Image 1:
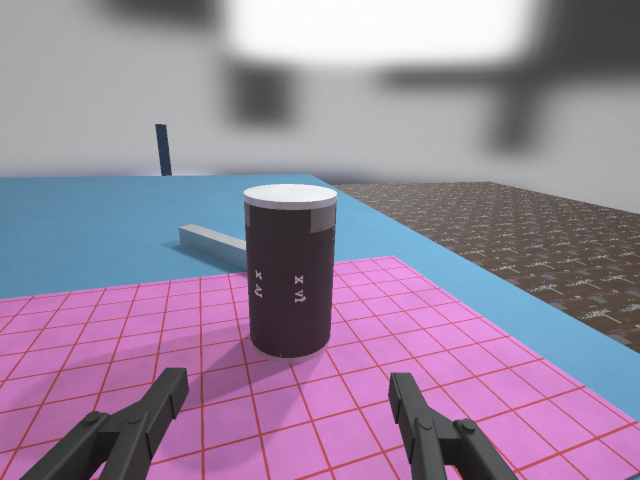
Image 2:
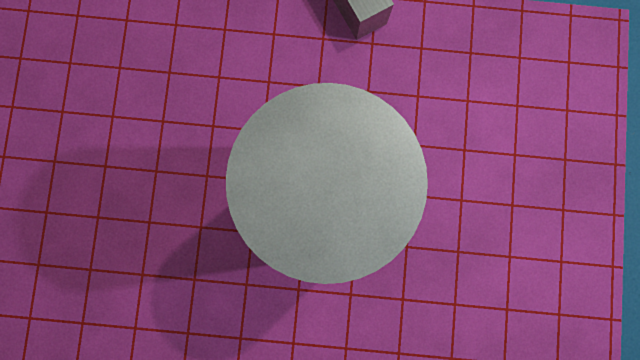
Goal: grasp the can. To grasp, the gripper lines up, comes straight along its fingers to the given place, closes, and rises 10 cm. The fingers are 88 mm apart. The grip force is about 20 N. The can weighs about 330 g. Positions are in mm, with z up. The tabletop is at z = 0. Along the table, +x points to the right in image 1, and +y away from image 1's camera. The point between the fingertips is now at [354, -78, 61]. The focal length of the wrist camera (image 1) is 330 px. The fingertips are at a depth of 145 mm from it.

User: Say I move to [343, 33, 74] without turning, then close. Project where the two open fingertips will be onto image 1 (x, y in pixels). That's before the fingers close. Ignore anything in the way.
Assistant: [228, 256] and [347, 259]

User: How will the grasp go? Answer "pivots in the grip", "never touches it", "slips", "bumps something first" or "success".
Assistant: success
